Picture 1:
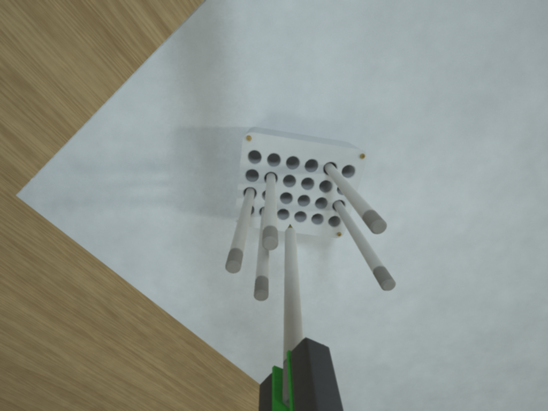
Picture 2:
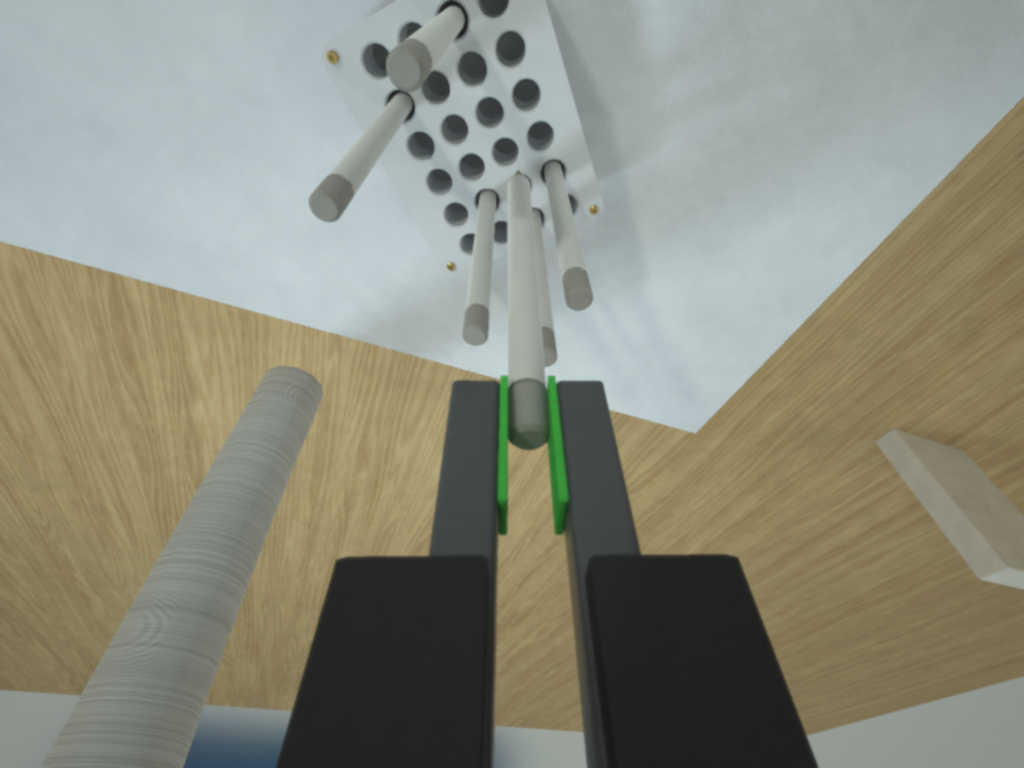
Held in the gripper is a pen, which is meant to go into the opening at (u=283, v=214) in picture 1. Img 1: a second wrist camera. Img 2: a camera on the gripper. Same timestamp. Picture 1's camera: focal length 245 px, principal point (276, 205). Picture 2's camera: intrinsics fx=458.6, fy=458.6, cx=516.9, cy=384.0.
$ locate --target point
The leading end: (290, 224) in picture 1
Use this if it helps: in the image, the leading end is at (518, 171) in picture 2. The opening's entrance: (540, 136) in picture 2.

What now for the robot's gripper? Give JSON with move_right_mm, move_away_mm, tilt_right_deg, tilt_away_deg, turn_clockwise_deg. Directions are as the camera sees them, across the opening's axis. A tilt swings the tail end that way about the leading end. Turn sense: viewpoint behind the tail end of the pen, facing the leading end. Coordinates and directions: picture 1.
{"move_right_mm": -5.3, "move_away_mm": 10.1, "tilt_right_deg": 3, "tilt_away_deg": 2, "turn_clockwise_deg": 0}
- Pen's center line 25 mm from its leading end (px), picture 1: (290, 239)
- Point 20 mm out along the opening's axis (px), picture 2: (543, 149)
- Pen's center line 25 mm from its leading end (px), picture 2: (519, 198)
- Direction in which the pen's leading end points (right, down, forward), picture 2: [-0.02, -0.72, 0.69]
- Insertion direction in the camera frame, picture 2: [-0.01, -0.68, 0.73]
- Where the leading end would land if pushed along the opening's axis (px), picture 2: (517, 141)
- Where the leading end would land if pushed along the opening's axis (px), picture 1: (287, 205)
